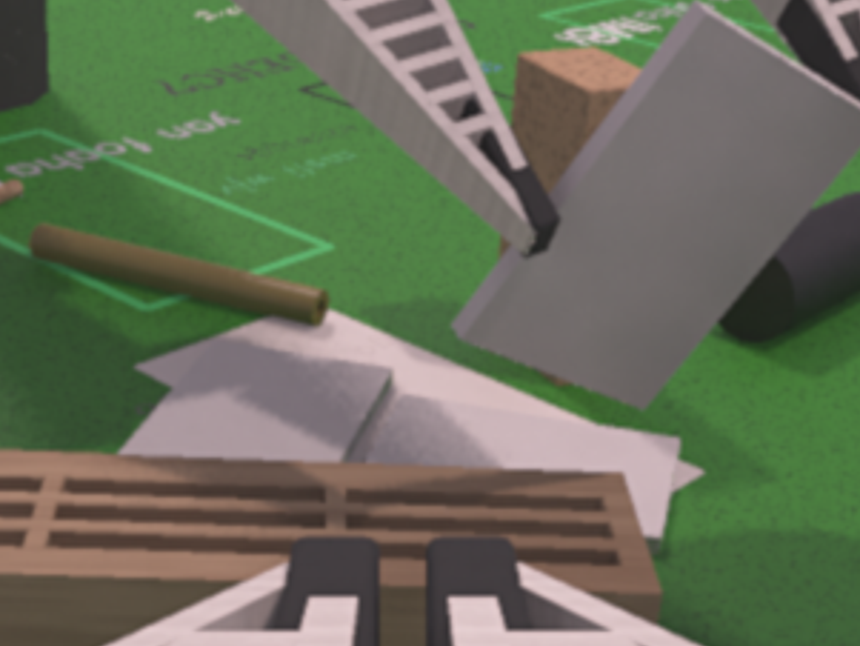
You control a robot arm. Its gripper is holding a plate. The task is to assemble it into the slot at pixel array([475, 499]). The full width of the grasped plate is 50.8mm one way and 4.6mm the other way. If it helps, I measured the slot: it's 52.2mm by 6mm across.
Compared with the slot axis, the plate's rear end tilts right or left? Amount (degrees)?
30° right
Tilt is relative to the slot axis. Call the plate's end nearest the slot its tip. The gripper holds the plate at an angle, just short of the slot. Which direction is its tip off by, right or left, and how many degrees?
Left, 30 degrees
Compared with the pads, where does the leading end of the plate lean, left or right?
Left
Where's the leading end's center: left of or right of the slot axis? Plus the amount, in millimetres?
12.3 mm right
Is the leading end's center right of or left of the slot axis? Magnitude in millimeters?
12.3 mm right
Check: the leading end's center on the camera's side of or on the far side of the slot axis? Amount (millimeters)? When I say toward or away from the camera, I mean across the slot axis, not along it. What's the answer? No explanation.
2.4 mm to the far side
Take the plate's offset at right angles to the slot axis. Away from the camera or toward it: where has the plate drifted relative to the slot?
Away from it
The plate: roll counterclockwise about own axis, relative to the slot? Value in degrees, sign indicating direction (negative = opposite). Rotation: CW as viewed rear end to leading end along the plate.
23
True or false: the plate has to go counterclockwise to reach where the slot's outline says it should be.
False.
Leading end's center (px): x=551, y=369
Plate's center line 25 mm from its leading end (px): x=629, y=270
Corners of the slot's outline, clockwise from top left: x=345, y=487, x=601, y=496, x=605, y=511, x=345, y=502
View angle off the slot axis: 60°
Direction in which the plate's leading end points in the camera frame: [-0.56, 0.74, 0.39]
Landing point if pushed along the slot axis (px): x=536, y=499
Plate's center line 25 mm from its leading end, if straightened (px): x=564, y=249
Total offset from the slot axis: 12.5 mm
